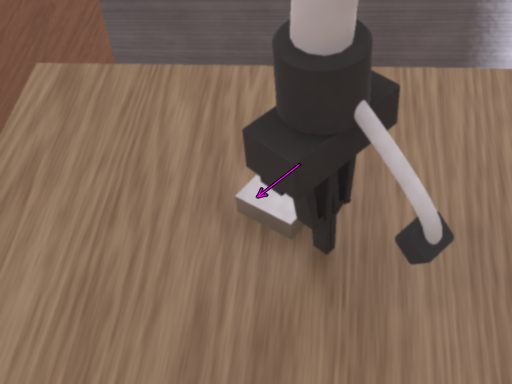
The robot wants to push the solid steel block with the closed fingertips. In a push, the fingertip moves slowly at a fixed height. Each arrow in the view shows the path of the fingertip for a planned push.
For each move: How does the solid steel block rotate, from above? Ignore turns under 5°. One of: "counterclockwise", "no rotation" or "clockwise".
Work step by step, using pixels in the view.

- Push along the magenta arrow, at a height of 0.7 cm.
Center of mass: (273, 206)
Path: (299, 164) to (257, 196)
Looking along the push, its line passes 2.4 cm right of the center of mass.
Pushing on the right turns it counterclockwise.
Answer: counterclockwise
